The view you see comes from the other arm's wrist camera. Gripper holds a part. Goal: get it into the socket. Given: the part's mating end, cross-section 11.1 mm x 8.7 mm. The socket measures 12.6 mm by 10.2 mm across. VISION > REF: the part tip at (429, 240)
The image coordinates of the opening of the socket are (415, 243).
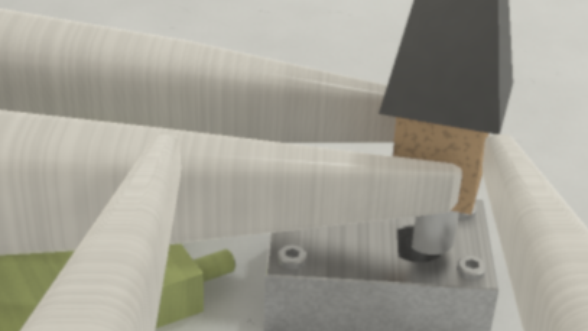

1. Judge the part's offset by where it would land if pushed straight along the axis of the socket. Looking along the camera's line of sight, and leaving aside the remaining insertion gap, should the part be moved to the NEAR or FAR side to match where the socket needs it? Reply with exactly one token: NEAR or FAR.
FAR

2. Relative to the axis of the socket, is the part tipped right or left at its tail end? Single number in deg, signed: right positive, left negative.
-1

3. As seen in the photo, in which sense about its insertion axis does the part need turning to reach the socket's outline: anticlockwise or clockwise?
anticlockwise

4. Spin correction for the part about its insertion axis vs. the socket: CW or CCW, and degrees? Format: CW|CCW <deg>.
CCW 14

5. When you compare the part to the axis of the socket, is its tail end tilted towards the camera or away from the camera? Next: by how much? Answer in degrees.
4 degrees away
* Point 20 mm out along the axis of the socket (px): (425, 171)
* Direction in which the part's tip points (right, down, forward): [-0.04, 0.86, 0.50]
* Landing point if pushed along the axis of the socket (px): (428, 250)
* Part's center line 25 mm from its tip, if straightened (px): (443, 147)
